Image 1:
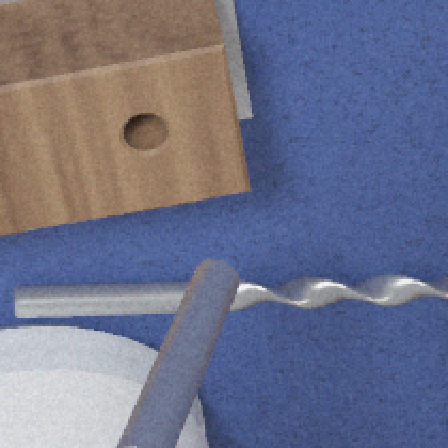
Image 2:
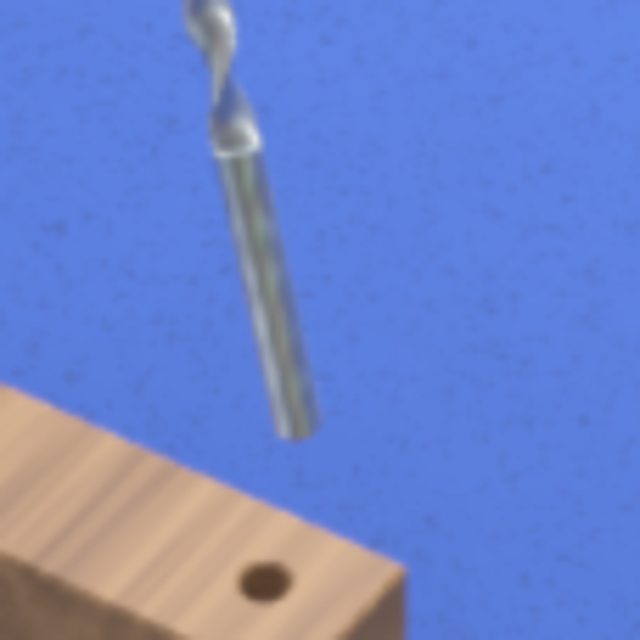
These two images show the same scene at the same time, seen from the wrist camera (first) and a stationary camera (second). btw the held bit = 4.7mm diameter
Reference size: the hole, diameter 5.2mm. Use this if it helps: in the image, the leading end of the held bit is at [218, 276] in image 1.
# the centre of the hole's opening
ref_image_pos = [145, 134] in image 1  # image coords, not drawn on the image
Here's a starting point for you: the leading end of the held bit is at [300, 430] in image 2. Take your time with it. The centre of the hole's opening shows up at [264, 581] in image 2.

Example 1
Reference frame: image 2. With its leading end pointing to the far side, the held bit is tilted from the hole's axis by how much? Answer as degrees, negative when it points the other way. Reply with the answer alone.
-17

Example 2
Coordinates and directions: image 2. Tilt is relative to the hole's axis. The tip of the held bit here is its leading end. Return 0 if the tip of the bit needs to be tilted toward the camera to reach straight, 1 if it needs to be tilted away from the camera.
1

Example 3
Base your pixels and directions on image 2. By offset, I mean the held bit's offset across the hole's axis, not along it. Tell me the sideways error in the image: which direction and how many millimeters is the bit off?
Right, 3 mm
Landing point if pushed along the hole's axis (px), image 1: [191, 138]
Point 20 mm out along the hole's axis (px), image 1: [162, 241]

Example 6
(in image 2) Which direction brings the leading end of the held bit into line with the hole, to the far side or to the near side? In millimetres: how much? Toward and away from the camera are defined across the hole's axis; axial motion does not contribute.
4 mm to the far side

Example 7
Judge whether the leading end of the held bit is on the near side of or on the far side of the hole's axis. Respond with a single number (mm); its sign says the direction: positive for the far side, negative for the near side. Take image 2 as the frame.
-4
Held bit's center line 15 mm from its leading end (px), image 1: [181, 362]
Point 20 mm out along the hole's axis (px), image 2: [265, 439]
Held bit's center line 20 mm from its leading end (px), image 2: [259, 246]
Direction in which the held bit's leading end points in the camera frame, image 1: [0.37, -0.43, 0.83]
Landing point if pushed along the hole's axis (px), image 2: [298, 610]
